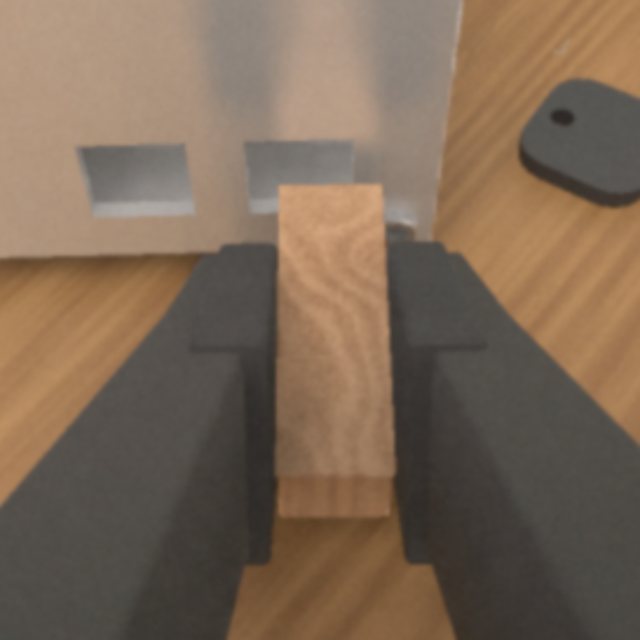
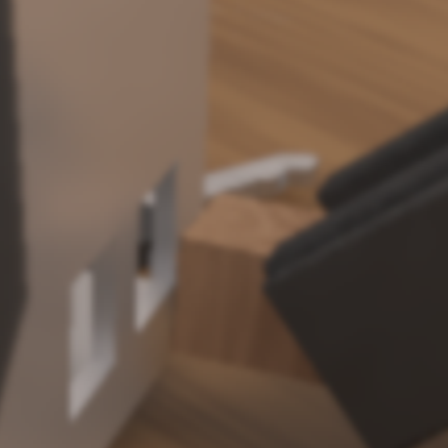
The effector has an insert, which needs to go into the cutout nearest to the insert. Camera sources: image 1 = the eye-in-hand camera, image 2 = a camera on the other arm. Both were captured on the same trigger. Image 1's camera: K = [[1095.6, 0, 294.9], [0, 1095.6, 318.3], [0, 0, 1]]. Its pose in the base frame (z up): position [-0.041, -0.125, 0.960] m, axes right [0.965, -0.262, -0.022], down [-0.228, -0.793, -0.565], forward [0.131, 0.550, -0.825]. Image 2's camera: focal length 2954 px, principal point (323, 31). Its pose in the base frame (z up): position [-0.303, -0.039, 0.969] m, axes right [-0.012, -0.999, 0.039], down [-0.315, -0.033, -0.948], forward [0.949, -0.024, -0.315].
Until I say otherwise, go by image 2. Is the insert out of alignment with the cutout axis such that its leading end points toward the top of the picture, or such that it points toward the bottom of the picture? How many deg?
4° up
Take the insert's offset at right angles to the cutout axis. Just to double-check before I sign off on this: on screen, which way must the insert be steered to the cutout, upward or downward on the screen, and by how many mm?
Upward, 2.1 mm
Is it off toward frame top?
No
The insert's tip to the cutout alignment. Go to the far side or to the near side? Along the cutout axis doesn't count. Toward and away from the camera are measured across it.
near side
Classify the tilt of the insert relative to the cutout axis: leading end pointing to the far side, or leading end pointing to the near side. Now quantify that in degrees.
1° to the near side
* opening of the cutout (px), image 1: (299, 177)
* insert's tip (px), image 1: (330, 212)
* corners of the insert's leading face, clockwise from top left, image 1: (279, 183), (382, 182), (377, 240), (282, 241)
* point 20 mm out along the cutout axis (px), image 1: (302, 300)
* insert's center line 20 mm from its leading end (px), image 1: (332, 343)
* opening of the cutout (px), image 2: (157, 245)
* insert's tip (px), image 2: (192, 270)
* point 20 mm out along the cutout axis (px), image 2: (343, 269)
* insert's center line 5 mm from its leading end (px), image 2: (237, 280)
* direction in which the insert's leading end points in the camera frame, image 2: [-0.96, -0.19, 0.21]
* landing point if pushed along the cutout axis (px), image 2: (167, 267)
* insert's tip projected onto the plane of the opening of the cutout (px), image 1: (329, 196)
